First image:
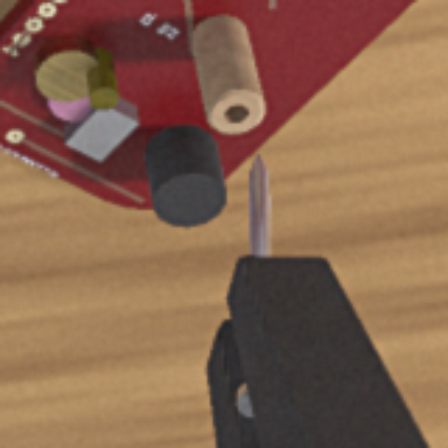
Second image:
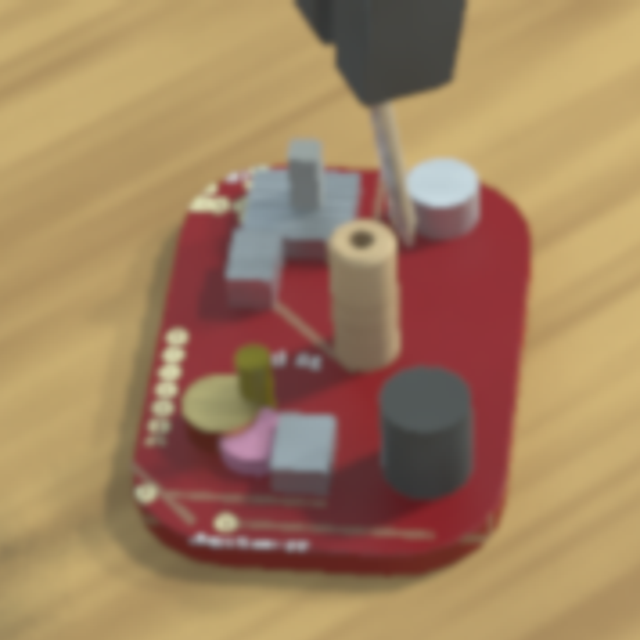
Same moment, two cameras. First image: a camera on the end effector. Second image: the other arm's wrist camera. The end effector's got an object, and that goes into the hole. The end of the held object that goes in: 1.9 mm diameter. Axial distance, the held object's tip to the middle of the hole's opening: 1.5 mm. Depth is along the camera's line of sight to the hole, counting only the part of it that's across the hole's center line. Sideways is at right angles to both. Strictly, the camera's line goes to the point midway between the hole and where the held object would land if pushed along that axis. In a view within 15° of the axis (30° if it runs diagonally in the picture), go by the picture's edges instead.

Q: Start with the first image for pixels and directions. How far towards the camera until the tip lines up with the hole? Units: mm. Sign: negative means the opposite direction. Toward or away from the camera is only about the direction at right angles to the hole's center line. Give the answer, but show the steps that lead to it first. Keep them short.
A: The first image: tip at (258, 155), hole at (236, 114)
The second image: tip at (409, 244), hole at (361, 239)
Let g be the gap along the axis, d the offset away from the first image's camera, and s the offset to the right in the first image
s ≈ 1.2 mm
In the first image it looks 4.5 mm out along the axis: 0.65 g + 0.76 d = 4.5
In the second image it looks -0.6 mm out along the axis: 0.75 g - 0.49 d + 0.45 s = -0.6
Solving: g = 1.5 mm, d = 4.6 mm
Final answer: 4.6
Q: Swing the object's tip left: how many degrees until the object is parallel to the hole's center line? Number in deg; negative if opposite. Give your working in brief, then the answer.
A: Tip at (258, 155)
10 mm back along its center line: (259, 222)
If it were straight, that would be at (274, 223)
The difference has a component of 14.3 px left
At about 10.88 px/mm, that's 14.3 / 10.88 = 1.3 mm
Its rear end leans asin(1.3 / 10) = 7° that way, so its tip points right
Final answer: 7
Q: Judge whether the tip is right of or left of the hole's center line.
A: right
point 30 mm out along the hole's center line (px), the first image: (286, 334)
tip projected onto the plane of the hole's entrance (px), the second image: (409, 258)
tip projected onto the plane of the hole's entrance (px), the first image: (256, 145)
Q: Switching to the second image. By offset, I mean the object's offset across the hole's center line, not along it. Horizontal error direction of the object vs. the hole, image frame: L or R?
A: R
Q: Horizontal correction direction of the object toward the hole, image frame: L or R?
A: L
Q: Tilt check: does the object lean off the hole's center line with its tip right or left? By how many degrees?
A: 7° right
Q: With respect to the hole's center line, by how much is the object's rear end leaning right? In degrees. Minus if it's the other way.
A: -7
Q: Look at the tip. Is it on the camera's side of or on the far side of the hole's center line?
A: camera's side
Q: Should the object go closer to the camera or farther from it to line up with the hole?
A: Farther
